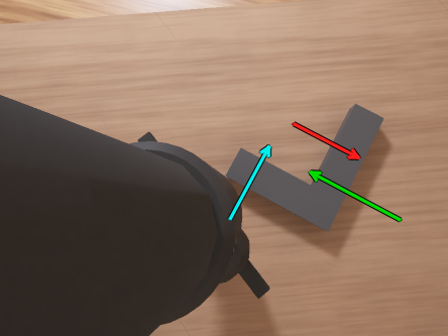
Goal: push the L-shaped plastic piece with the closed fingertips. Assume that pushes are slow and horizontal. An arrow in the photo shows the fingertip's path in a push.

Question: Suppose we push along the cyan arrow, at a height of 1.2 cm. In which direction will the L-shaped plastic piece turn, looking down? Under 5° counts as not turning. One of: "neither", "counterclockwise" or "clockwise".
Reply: clockwise
